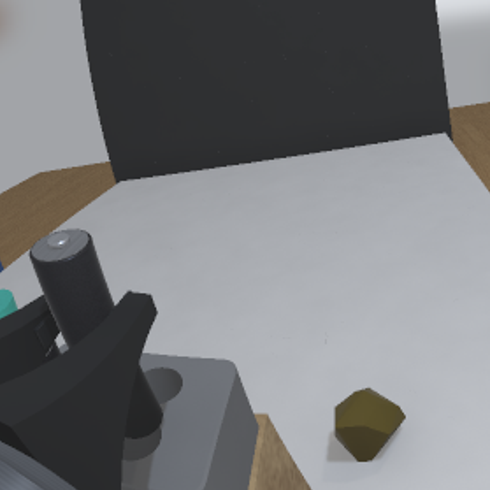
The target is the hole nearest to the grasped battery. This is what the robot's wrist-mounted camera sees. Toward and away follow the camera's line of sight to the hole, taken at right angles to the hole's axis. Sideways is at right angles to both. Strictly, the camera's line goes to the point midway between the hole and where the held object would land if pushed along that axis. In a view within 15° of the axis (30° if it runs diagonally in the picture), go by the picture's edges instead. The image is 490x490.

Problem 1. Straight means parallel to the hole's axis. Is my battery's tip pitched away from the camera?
Yes.
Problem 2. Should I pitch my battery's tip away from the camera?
No.
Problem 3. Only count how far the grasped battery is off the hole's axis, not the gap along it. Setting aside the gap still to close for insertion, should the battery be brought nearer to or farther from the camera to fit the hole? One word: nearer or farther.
nearer
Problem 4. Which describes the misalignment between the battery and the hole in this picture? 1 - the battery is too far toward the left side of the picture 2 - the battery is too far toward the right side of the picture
2
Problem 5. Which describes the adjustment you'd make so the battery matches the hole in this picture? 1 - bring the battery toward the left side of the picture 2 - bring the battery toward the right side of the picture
1
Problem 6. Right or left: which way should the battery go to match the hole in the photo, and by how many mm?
Left, 4 mm
